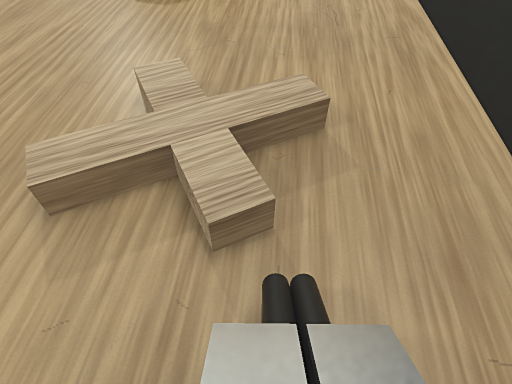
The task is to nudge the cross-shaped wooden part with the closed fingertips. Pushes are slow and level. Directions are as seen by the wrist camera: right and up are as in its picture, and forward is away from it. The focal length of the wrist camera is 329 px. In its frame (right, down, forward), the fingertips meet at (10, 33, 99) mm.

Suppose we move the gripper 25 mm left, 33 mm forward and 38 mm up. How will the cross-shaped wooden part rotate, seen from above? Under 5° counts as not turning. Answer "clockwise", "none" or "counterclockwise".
none

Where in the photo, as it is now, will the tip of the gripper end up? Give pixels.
(217, 179)

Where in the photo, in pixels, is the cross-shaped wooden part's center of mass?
(192, 135)

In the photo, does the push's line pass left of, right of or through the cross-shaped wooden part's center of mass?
Through it
